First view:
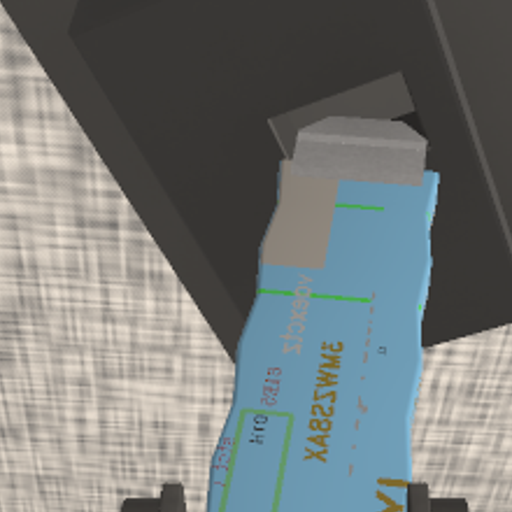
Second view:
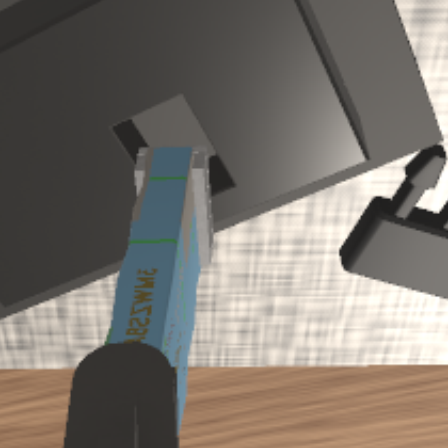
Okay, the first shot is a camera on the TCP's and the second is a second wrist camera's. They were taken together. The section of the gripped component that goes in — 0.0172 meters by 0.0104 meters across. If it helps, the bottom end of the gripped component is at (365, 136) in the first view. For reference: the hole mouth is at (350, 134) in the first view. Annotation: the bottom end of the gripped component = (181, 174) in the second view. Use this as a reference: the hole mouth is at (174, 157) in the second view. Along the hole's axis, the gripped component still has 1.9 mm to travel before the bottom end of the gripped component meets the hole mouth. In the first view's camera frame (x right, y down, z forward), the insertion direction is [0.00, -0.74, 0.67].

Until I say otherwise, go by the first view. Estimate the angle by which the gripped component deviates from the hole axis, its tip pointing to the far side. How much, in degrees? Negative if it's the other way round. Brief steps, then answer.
If it were straight, the gripped component would be seen about 33° from end-on
It's seen about 38° from end-on
Its rear end leans 38 - 33 = 5° to the far side, so its tip points to the near side
So: -5

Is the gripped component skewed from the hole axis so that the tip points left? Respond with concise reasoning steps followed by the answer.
Tip at (365, 136)
50 mm back along its center line: (322, 414)
If it were straight, that would be at (381, 390)
The difference has a component of 61.2 px left
At about 8.99 px/mm, that's 61.2 / 8.99 = 6.8 mm
Its rear end leans asin(6.8 / 50) = 8° that way, so its tip points right
So: No

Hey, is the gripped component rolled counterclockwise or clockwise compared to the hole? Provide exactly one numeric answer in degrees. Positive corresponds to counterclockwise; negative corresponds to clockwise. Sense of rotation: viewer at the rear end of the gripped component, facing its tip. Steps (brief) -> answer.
Across its tip, its midline runs from (331, 133) to (400, 138)
Matched to the hole, that would run from (333, 144) to (399, 127)
So it's rolled about 22° clockwise
So: -22
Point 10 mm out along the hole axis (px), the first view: (352, 174)
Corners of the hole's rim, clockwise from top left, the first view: (270, 120), (401, 72), (429, 147), (304, 190)
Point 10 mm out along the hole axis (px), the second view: (175, 195)
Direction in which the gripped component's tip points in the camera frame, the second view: [0.10, -0.65, 0.75]
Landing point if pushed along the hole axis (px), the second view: (181, 167)
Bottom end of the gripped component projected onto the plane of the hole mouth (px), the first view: (365, 128)

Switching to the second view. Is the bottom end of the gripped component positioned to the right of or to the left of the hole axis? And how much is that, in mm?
1.0 mm right

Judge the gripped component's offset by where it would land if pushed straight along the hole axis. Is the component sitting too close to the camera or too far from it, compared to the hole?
Too far

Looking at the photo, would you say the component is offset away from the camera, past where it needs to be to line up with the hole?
Yes
